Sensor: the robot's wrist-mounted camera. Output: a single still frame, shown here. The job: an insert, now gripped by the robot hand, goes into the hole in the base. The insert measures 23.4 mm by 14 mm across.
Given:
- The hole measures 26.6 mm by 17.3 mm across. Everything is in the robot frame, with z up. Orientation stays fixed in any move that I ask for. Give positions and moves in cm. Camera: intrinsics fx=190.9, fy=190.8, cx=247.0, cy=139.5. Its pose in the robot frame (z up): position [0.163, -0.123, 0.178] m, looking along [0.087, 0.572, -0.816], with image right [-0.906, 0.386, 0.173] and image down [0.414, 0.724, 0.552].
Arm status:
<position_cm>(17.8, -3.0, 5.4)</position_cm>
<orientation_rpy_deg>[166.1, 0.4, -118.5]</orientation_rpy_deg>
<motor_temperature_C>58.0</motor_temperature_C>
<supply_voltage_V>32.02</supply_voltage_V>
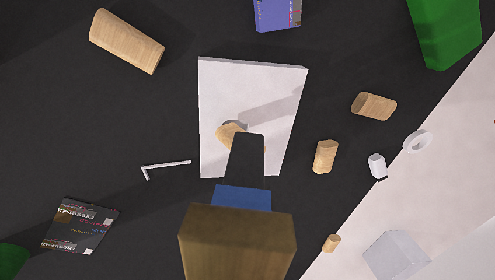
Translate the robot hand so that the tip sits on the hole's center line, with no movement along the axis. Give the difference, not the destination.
(-0.8, 0.5, 0.0)
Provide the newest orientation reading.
[166.1, 0.4, -118.5]
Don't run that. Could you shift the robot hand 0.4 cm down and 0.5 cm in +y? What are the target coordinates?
(17.8, -2.5, 5.0)
